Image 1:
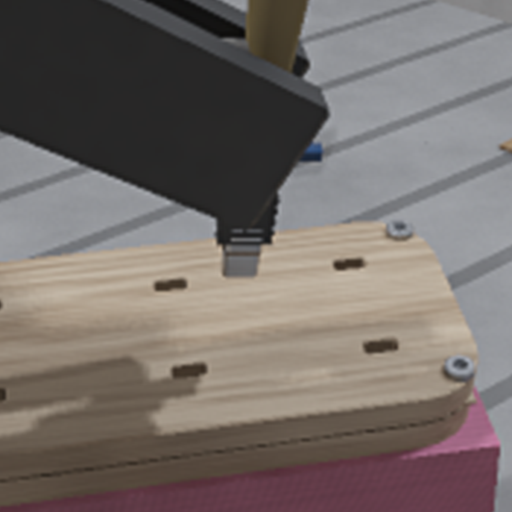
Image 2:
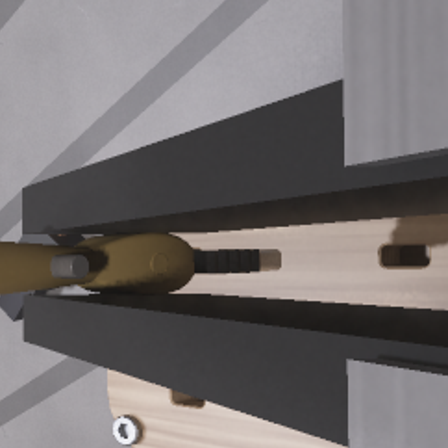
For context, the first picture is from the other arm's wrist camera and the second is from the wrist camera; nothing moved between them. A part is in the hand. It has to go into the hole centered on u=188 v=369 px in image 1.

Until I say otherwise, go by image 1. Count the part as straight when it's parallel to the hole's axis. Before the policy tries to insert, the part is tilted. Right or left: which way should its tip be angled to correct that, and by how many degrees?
Right, 7.5 degrees
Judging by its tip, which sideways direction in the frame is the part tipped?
Left
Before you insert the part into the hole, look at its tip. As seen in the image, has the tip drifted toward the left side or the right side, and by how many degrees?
The left side, 7.5 degrees
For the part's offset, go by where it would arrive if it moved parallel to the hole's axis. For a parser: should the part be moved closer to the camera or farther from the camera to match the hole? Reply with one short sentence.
It should be moved closer to the camera.
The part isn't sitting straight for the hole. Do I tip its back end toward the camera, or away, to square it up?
Toward
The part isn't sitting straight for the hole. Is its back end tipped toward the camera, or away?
Away
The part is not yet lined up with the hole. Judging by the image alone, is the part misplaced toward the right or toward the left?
Toward the right
